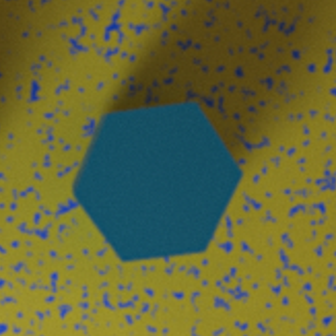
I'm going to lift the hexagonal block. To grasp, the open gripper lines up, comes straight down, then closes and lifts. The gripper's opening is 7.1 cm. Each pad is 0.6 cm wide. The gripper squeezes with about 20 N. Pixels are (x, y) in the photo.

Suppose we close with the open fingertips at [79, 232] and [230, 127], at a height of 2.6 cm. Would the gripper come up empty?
No
